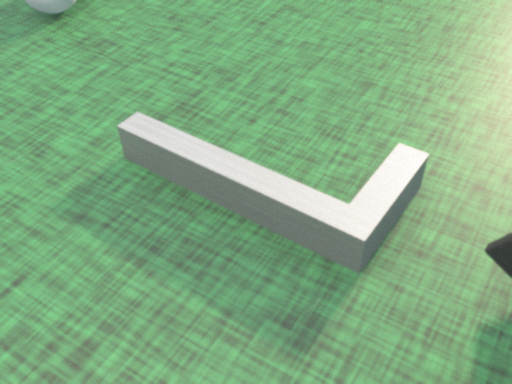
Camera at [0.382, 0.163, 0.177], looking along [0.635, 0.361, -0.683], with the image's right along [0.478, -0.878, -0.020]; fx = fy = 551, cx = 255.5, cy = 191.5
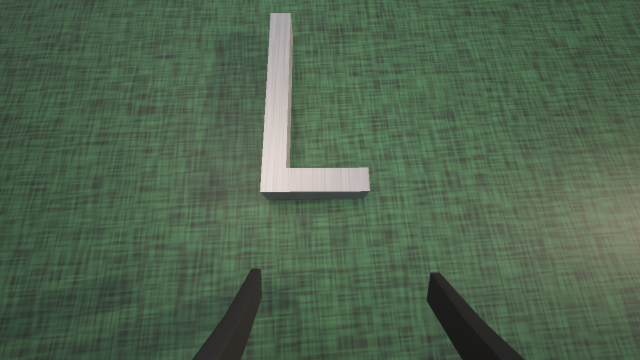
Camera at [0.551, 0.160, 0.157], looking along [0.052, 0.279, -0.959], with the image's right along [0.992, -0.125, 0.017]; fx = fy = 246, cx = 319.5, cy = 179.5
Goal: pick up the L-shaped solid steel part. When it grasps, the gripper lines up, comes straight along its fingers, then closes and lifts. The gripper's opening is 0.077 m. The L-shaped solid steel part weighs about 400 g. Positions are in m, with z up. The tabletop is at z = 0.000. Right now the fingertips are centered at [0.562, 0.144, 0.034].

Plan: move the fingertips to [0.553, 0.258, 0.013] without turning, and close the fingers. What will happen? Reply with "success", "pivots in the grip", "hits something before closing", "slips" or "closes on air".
success

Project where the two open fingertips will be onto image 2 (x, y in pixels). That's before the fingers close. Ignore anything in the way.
[244, 99] and [358, 103]
